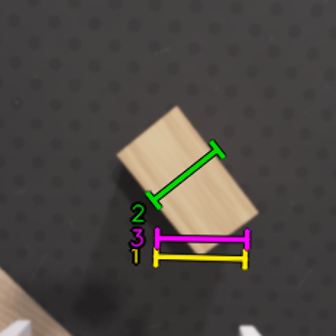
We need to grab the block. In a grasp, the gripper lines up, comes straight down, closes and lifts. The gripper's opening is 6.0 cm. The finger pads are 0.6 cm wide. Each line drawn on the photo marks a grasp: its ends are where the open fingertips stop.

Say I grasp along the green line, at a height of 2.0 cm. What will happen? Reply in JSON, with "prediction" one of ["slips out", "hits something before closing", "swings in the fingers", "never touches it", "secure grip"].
{"prediction": "secure grip"}
